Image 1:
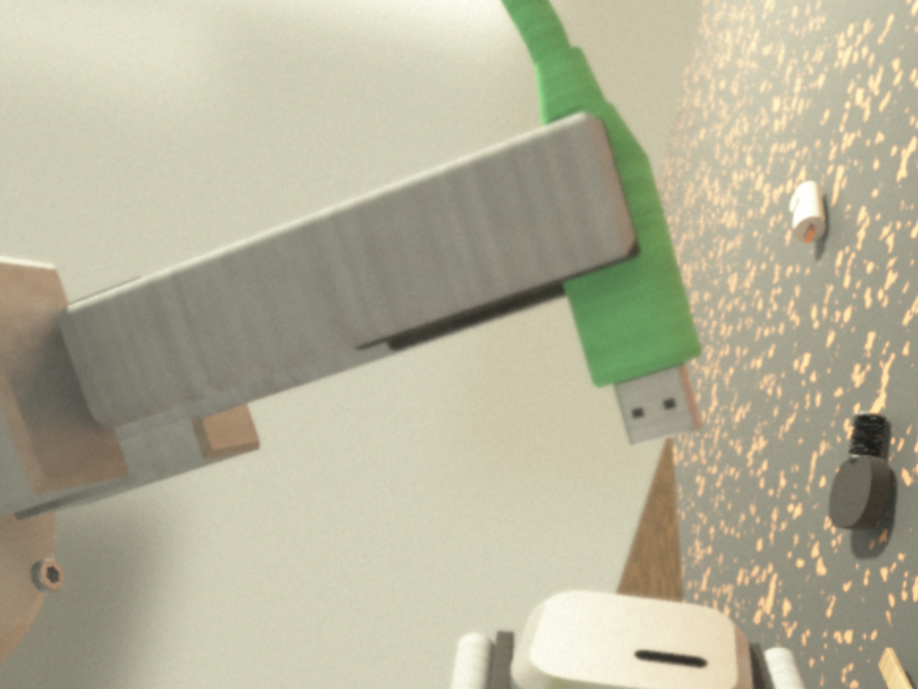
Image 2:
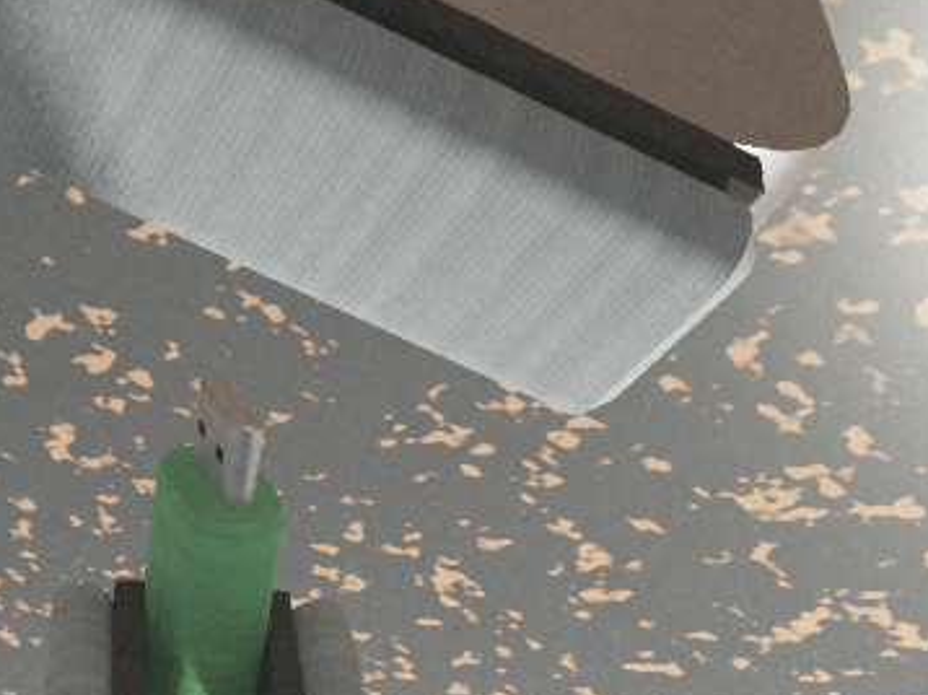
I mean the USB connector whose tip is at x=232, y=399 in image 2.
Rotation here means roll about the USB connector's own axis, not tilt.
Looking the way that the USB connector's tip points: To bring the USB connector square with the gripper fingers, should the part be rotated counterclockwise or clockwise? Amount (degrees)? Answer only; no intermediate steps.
counterclockwise, 18°
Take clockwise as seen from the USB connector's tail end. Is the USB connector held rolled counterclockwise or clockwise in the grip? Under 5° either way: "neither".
clockwise
